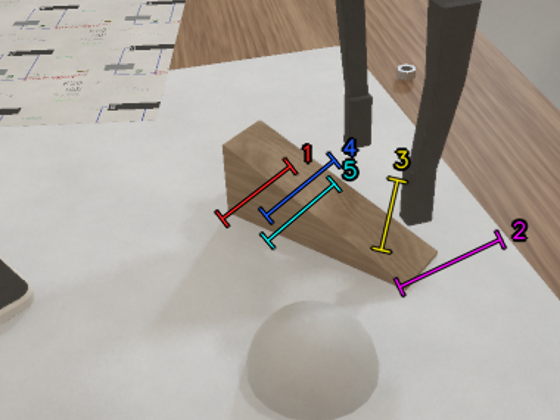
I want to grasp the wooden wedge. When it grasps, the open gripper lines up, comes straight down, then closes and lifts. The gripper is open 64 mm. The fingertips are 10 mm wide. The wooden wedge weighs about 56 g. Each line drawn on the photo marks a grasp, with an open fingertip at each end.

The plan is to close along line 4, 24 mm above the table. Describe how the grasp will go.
It's held firmly, and lifts cleanly.
